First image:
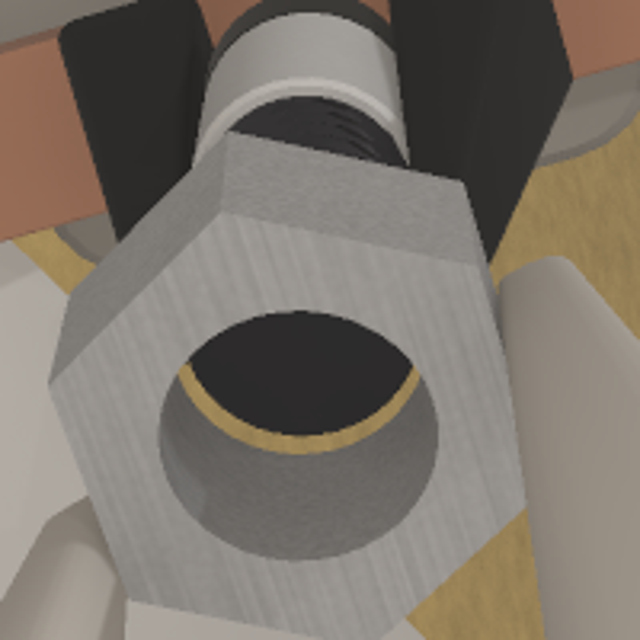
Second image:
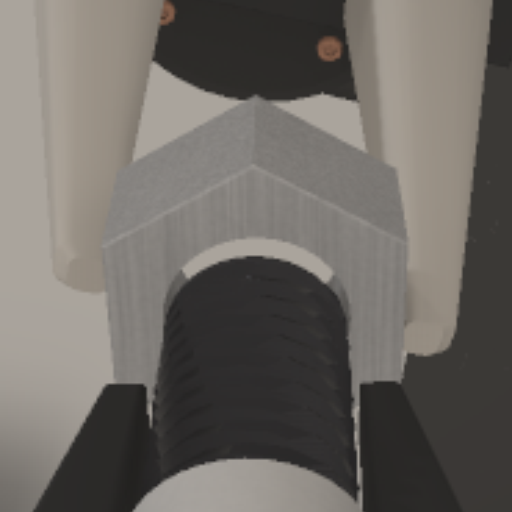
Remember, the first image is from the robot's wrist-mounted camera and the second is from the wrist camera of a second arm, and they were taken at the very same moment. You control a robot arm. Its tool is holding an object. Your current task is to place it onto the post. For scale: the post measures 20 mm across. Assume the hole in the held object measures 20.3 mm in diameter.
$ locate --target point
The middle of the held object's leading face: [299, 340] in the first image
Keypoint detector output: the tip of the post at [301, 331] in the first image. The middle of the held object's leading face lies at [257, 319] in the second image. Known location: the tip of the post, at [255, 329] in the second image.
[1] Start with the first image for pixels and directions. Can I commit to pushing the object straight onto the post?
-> Yes. It's lined up and straight, so guide it straight on.
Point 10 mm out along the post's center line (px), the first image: [299, 383]
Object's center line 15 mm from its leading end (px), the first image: [298, 426]
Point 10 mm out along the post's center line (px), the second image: [257, 278]
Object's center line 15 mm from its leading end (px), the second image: [258, 248]
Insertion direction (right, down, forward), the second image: [0.02, 0.57, -0.82]
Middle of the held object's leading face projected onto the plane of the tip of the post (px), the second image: [256, 329]
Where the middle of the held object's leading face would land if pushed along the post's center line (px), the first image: [299, 331]
